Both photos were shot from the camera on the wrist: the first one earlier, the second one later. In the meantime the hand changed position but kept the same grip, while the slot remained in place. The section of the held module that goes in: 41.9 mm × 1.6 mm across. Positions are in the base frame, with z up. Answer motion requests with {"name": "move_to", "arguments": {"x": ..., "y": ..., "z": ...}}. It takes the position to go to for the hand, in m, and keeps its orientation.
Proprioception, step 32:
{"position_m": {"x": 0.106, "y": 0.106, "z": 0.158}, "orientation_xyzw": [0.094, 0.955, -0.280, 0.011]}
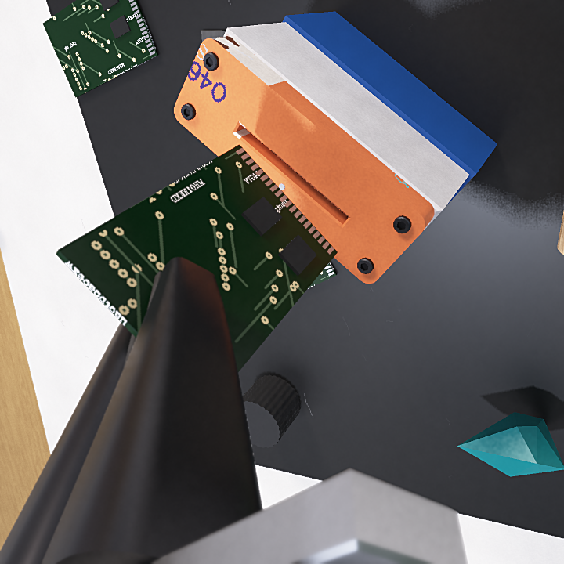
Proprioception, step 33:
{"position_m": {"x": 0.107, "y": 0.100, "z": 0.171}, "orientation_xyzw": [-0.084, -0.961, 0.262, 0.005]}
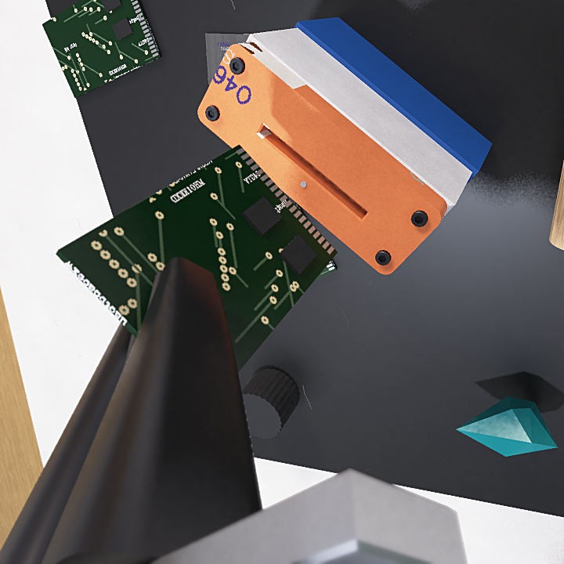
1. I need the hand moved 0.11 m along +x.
{"name": "move_to", "arguments": {"x": 0.217, "y": 0.100, "z": 0.171}}
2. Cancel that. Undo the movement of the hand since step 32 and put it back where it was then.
{"name": "move_to", "arguments": {"x": 0.106, "y": 0.106, "z": 0.158}}
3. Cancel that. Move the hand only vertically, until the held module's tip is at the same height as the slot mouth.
{"name": "move_to", "arguments": {"x": 0.107, "y": 0.100, "z": 0.150}}
